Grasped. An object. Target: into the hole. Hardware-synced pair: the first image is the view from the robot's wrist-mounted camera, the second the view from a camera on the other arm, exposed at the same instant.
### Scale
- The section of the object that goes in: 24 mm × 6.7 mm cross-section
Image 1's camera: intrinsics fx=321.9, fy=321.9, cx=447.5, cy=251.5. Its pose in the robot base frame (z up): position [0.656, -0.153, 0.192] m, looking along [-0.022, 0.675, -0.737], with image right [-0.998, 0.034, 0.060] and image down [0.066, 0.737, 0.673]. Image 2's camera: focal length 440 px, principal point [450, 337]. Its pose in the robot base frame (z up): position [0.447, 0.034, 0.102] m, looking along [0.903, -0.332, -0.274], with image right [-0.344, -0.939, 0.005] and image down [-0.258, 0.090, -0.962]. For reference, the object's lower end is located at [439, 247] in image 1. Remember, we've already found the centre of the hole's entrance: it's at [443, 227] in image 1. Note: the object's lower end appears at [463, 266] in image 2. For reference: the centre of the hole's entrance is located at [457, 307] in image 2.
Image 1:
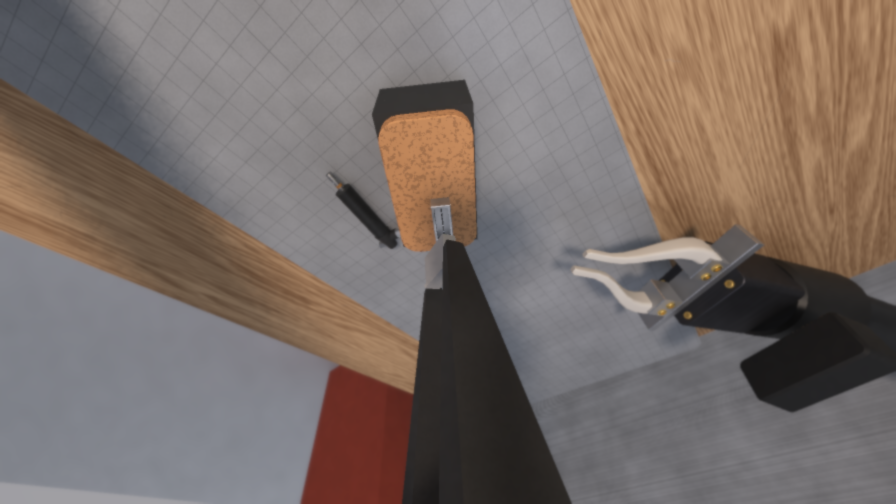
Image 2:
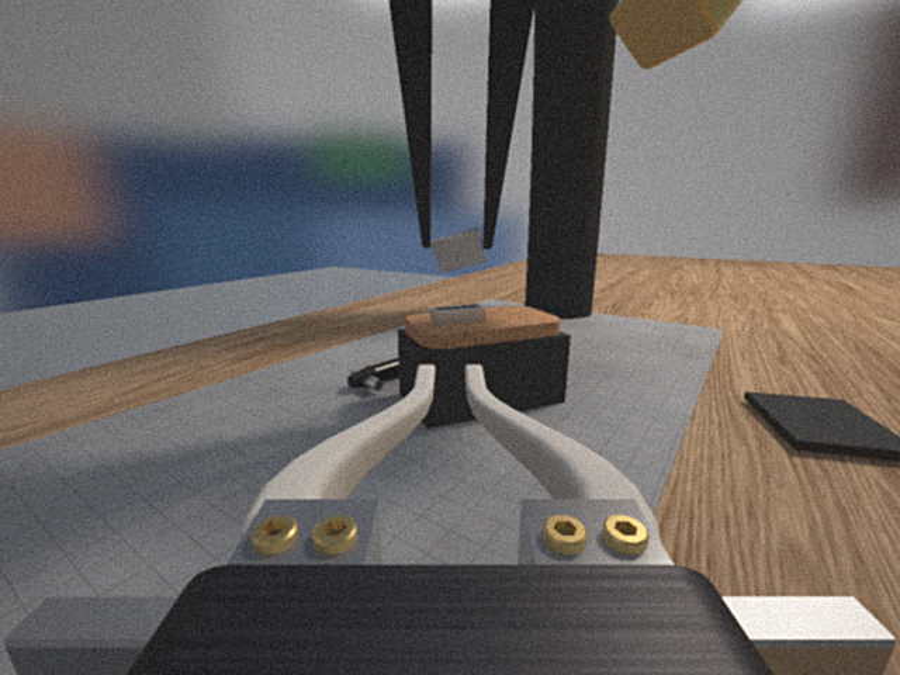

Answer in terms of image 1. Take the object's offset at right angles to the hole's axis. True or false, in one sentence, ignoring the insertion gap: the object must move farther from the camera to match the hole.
True, it must move farther from the camera.
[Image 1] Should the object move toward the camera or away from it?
away
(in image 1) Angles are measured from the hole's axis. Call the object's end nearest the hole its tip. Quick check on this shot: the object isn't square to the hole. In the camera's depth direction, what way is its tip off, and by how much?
Toward the camera, 18°
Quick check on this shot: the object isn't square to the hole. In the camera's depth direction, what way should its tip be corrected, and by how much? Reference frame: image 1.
Away from the camera, 18°
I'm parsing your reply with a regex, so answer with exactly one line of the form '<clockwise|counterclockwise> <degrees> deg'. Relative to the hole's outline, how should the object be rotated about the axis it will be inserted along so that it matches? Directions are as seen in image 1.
counterclockwise 27 deg
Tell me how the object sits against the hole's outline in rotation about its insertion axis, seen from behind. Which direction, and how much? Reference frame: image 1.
Clockwise, 27 degrees
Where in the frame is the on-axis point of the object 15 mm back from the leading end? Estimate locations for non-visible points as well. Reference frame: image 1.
[441, 275]
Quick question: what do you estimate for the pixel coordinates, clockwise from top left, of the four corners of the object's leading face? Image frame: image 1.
[442, 233], [455, 235], [436, 259], [424, 258]
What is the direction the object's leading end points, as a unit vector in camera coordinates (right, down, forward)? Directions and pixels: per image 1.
[-0.09, -0.87, 0.49]
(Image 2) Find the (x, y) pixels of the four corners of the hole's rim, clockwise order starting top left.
[432, 307], [476, 304], [482, 306], [438, 310]
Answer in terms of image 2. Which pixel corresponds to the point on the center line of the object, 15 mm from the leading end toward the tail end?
[455, 237]
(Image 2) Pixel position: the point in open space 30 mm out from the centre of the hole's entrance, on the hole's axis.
[458, 248]
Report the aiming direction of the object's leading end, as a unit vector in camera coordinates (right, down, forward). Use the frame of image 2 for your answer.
[0.28, 0.88, 0.38]
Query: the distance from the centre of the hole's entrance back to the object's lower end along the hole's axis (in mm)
20.5 mm
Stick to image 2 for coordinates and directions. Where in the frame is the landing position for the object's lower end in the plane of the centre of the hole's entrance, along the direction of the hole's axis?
[463, 305]
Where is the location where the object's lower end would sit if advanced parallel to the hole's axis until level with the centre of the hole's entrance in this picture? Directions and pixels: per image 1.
[437, 221]
